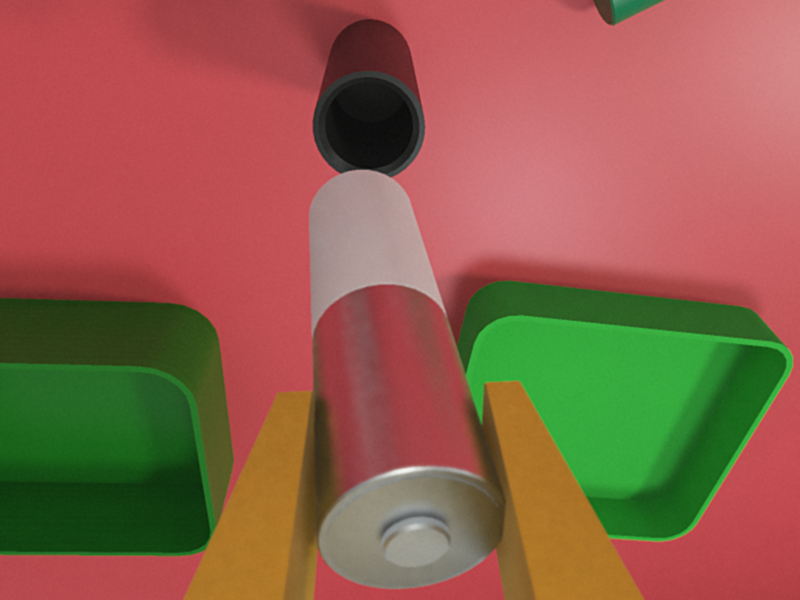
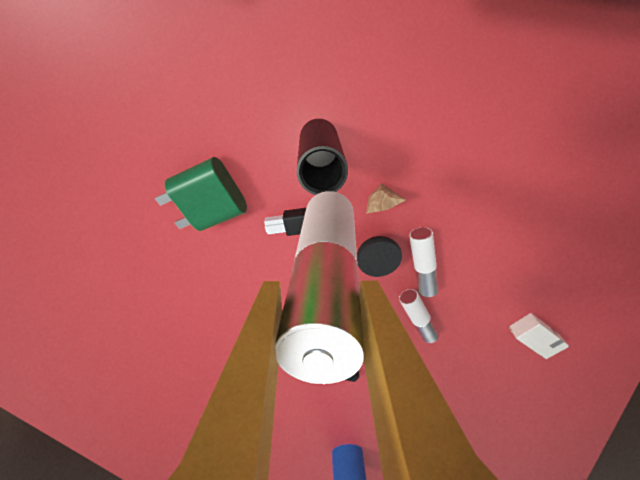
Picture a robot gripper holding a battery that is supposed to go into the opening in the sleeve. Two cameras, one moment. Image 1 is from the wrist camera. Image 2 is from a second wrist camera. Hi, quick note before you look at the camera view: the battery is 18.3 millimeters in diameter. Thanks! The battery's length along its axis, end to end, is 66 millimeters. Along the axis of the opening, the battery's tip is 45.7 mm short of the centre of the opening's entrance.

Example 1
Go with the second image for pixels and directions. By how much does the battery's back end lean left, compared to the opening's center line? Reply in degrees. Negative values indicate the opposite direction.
+5.2
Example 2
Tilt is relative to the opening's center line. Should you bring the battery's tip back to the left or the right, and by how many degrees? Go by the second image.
The left, 5.2°
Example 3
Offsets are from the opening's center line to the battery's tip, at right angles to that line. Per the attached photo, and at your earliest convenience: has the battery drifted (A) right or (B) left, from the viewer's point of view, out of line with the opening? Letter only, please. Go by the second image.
A
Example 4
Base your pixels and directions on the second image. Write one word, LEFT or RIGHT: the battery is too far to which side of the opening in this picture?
RIGHT
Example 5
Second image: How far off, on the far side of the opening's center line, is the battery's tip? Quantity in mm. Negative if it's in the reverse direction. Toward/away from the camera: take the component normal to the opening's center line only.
-0.6
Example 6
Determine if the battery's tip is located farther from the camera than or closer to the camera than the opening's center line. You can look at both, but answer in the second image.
closer
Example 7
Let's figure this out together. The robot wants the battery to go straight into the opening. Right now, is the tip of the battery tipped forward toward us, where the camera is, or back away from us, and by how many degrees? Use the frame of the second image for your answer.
Back away from us, 2.4 degrees.
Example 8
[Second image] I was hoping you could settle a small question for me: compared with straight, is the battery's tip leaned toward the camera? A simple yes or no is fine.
No
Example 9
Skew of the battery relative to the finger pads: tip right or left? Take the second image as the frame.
right
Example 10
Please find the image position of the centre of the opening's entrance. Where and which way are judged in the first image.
(369, 129)
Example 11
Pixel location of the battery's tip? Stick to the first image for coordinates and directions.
(360, 217)
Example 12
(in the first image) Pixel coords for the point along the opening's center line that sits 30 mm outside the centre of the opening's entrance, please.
(367, 178)
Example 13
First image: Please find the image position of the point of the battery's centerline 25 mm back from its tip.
(374, 296)
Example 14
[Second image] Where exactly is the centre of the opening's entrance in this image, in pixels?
(322, 172)
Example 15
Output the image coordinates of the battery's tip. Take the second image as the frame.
(329, 213)
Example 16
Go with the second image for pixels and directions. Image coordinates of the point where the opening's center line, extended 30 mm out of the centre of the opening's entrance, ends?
(325, 197)
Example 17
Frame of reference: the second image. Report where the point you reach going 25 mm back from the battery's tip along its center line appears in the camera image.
(326, 248)
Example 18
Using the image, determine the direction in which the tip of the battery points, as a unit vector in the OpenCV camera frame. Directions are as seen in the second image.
[0.06, -0.52, 0.85]
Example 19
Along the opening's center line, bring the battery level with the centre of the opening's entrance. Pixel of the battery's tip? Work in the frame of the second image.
(324, 170)
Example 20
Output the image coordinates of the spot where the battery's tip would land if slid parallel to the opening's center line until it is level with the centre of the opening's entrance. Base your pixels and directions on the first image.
(364, 132)
